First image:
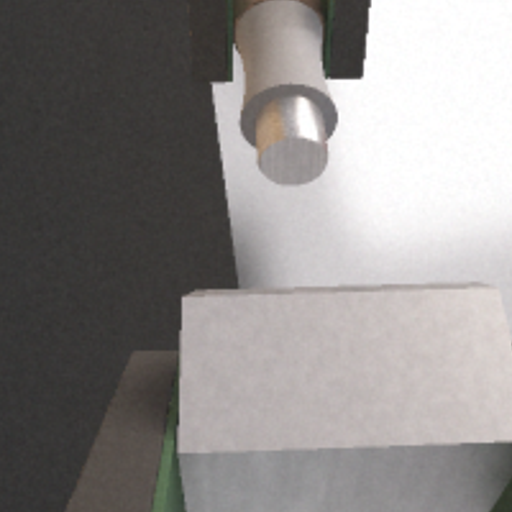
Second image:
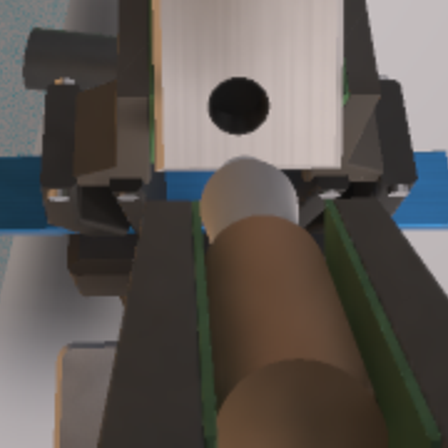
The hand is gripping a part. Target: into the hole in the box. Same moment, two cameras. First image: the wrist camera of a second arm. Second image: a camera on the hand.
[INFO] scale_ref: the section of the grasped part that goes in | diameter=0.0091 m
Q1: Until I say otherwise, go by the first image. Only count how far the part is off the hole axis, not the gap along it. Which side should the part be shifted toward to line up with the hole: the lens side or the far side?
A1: the far side

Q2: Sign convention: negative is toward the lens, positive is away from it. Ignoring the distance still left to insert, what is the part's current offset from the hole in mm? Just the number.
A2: -2.0

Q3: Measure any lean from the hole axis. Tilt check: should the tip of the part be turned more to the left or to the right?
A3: left

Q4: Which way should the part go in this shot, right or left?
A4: It should go right.

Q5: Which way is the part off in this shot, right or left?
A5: It's off to the left.

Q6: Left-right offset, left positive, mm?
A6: 0.9 mm

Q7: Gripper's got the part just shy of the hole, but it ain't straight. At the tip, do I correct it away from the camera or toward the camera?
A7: Away
